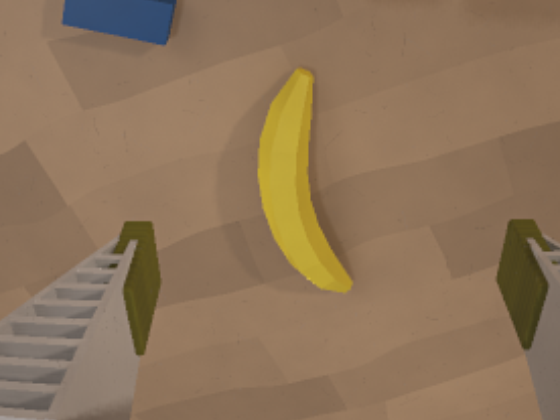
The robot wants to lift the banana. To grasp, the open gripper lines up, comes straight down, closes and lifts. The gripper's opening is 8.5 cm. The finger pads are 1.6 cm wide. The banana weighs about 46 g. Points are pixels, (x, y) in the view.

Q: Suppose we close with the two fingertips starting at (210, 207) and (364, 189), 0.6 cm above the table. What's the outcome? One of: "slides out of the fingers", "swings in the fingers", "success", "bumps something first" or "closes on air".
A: success
